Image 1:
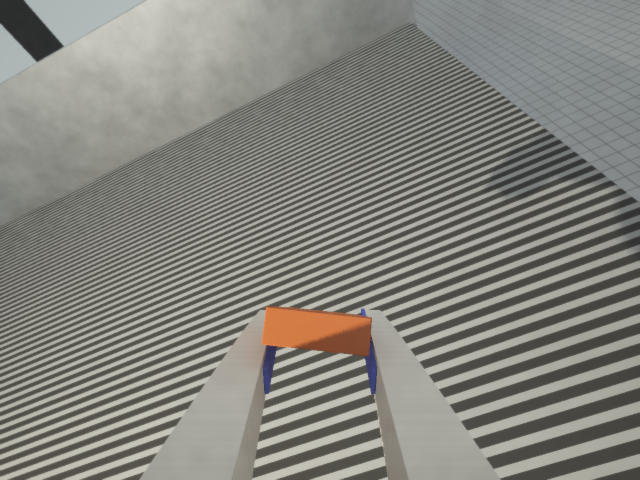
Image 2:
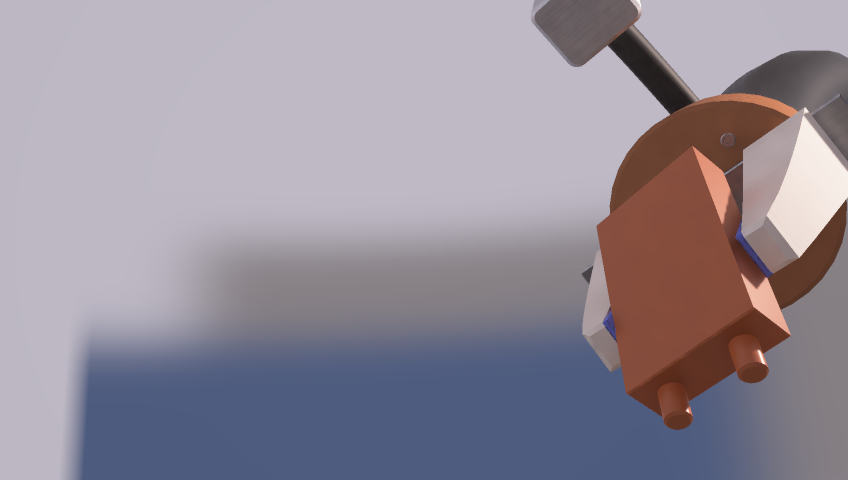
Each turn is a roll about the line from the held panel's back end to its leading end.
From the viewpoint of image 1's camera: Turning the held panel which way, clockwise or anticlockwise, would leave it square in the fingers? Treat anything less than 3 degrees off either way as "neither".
anticlockwise

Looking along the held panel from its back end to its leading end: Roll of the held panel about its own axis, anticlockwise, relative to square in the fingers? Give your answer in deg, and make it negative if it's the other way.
-6.1

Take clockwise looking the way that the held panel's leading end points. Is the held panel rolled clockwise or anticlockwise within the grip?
clockwise
